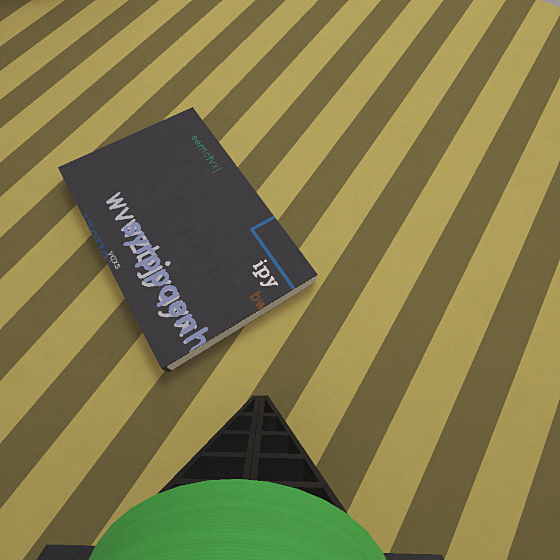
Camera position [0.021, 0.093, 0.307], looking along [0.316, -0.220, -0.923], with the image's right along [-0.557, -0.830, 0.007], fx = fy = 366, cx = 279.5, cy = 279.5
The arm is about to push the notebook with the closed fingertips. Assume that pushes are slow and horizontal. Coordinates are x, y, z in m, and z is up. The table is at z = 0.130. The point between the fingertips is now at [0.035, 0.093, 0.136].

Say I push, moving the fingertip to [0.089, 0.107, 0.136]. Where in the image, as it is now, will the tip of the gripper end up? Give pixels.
[173, 322]

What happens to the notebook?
It slides, and turns clockwise by about 10° (seen from above).
